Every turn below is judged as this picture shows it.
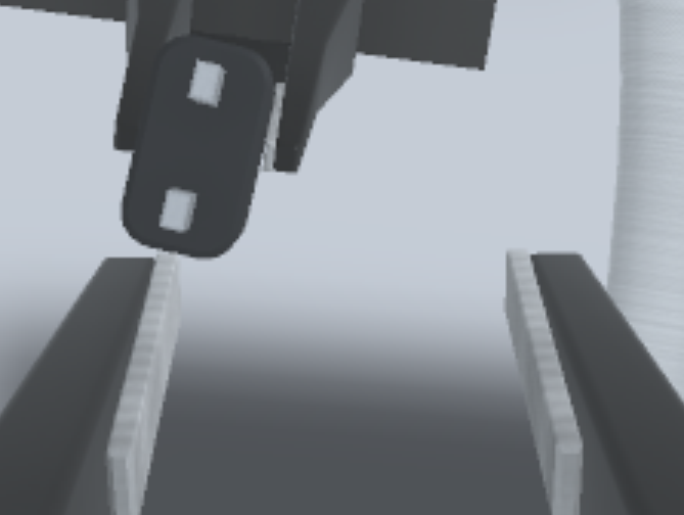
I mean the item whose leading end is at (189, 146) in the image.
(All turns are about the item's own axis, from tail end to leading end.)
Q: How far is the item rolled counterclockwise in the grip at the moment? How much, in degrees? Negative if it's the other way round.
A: -6
